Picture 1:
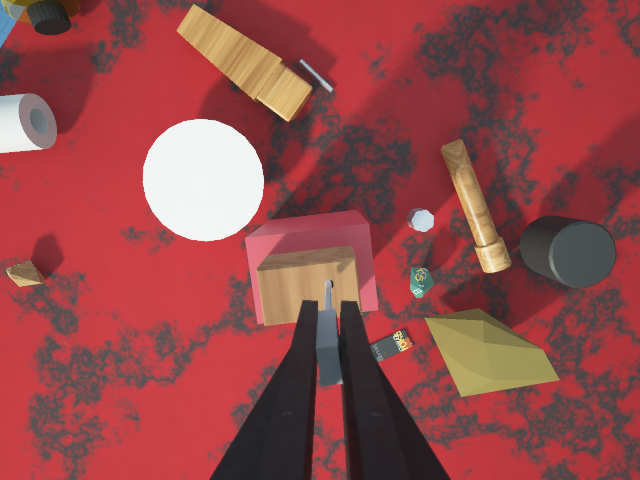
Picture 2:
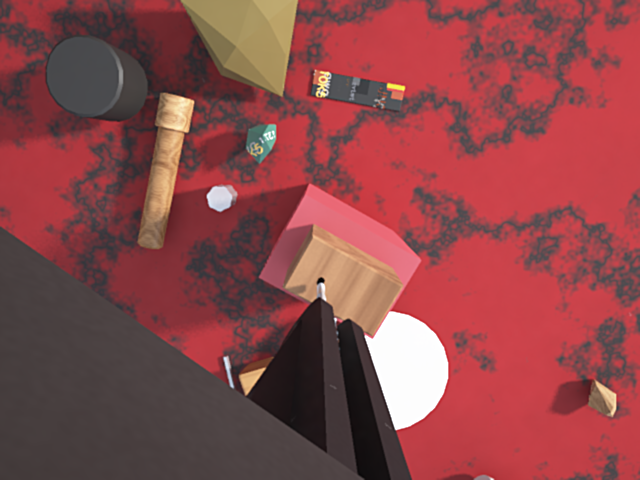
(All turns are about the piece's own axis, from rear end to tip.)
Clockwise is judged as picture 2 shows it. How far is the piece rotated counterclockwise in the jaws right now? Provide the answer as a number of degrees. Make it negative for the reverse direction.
8
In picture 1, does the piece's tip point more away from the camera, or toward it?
Away
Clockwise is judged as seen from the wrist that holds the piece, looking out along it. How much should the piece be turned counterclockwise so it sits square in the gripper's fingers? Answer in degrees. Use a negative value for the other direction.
-8
